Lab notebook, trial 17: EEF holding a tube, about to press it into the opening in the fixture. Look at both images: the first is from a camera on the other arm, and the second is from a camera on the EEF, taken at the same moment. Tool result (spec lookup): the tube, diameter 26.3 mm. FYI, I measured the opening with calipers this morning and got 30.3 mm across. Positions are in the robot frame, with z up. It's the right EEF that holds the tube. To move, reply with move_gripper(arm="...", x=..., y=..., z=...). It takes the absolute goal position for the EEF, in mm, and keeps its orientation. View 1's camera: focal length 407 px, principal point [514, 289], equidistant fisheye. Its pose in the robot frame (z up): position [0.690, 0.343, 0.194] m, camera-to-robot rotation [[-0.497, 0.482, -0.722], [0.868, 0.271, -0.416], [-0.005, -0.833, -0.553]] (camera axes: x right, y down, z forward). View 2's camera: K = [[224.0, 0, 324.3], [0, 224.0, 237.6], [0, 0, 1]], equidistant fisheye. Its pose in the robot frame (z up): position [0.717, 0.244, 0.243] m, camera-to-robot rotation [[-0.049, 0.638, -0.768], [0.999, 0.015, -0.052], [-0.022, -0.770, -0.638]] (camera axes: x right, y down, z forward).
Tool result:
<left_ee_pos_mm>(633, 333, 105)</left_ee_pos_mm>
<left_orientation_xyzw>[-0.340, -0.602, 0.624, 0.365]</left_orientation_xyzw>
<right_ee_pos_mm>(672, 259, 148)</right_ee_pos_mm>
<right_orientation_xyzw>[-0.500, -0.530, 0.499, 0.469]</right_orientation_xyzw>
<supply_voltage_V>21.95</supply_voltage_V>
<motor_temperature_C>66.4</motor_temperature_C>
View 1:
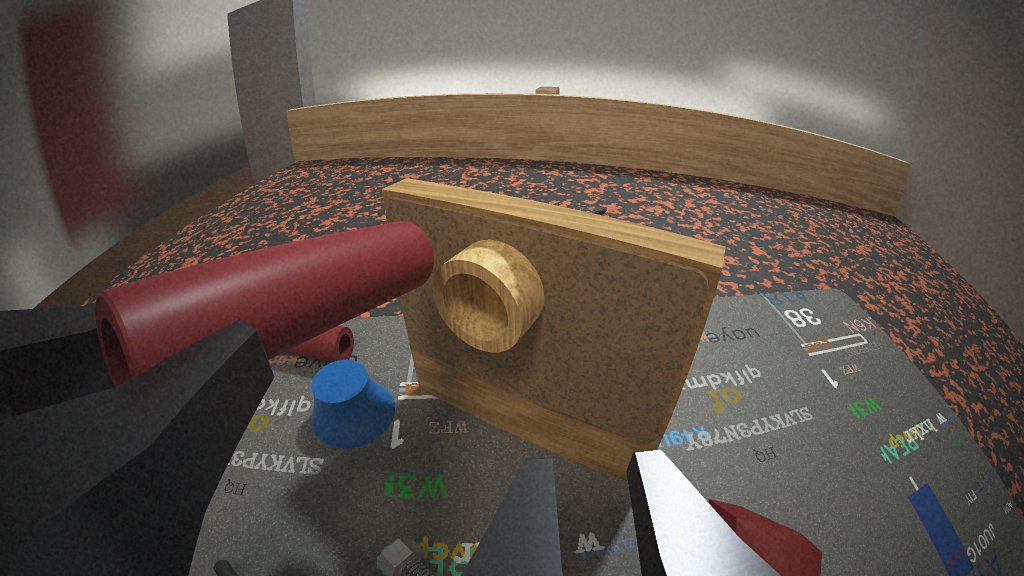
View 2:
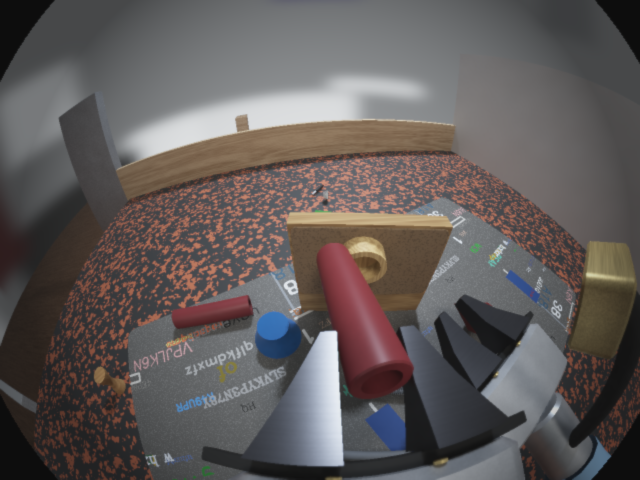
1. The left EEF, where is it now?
(633, 333, 105)
